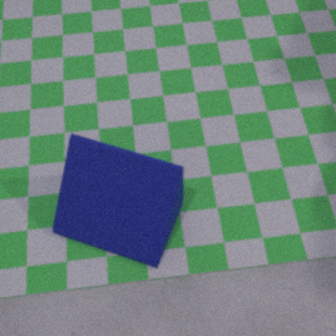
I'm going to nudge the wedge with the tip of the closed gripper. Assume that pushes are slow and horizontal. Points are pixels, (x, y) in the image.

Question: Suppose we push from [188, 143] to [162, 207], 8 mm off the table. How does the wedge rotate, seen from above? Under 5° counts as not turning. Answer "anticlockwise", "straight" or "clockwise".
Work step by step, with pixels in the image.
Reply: In the image, it goes mostly down.
The center of mass is at [120, 197]. Projected to the push's height, it's at [121, 201].
The push's line passes right of the center of mass.
Pushing down, right of the center of mass, turns it clockwise.
Answer: clockwise
